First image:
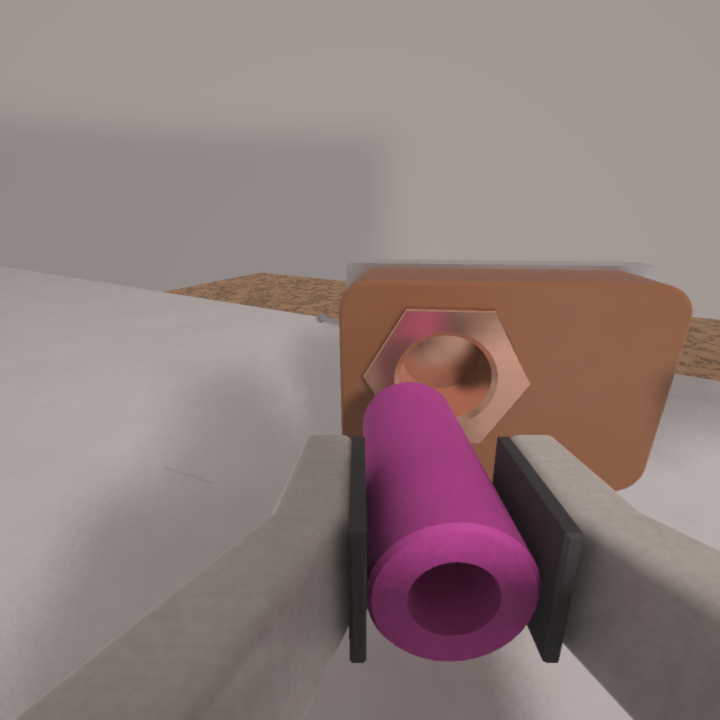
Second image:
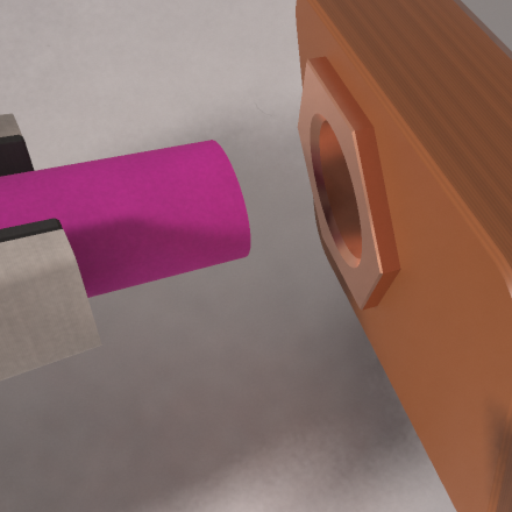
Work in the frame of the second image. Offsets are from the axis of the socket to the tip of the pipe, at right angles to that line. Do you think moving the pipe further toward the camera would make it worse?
No
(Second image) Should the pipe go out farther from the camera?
No
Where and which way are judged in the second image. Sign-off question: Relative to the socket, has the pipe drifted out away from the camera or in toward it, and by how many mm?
Out away from the camera, 11.1 mm
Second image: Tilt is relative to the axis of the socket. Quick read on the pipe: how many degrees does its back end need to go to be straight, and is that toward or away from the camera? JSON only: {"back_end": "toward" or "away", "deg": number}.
{"back_end": "away", "deg": 8.5}
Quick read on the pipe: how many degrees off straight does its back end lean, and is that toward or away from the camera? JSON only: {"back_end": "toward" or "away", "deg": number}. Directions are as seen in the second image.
{"back_end": "toward", "deg": 8.5}
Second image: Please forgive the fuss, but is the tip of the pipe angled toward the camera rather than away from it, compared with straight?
No
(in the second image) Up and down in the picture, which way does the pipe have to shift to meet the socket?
Down
